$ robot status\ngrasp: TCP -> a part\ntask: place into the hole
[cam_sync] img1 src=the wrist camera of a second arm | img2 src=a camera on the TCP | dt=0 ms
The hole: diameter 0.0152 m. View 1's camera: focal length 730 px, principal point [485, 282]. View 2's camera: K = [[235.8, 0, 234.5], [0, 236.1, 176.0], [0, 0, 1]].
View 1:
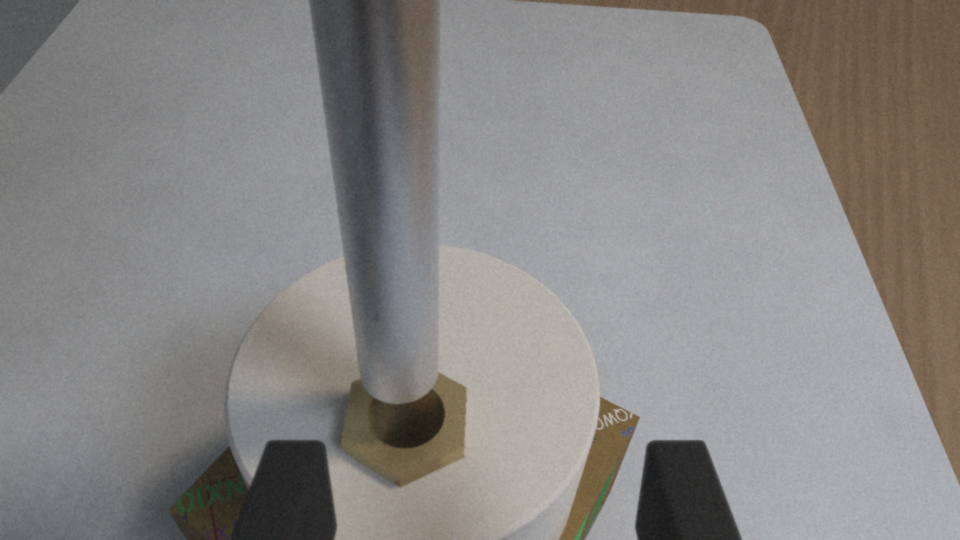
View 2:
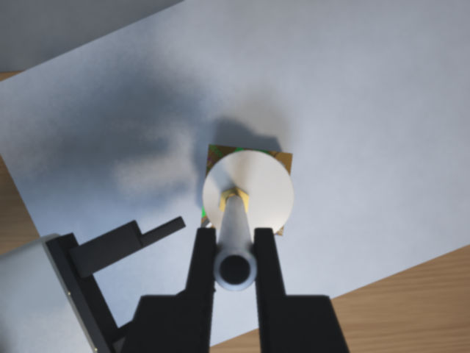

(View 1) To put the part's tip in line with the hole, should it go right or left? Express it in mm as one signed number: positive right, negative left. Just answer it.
0.8
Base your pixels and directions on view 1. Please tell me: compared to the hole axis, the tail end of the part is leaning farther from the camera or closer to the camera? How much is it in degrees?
0°
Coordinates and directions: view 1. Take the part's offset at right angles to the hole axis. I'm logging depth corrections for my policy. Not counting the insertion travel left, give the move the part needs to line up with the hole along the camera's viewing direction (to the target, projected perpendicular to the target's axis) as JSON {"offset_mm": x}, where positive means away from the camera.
{"offset_mm": -1.2}
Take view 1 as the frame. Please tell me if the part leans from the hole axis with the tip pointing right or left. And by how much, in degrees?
0°
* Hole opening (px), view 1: [406, 413]
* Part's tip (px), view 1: [399, 370]
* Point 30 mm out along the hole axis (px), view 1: [400, 317]
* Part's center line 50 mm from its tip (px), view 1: [385, 153]
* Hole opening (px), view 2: [234, 202]
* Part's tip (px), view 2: [235, 204]
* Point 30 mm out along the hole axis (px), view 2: [234, 210]
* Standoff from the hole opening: 13.2 mm
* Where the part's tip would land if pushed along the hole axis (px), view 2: [235, 201]
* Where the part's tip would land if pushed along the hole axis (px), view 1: [401, 408]
